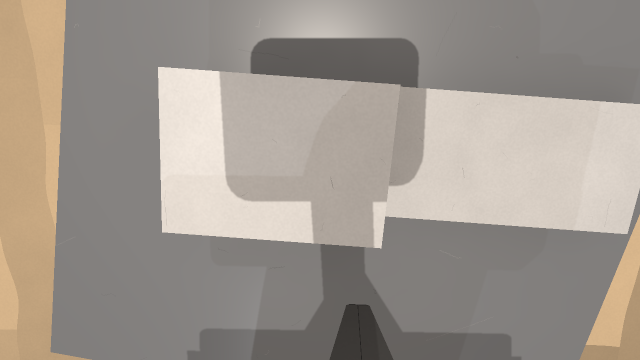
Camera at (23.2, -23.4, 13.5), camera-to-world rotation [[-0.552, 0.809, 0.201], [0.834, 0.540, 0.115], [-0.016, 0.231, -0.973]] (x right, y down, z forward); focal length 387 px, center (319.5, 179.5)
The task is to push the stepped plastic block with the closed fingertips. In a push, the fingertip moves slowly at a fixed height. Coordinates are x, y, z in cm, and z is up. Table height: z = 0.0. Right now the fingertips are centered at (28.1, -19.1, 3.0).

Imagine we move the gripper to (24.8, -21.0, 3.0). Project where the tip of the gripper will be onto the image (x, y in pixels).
(365, 186)

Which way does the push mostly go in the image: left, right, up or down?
up

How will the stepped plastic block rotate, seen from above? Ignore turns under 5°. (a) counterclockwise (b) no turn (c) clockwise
b

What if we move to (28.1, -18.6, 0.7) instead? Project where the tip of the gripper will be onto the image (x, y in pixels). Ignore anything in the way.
(363, 281)
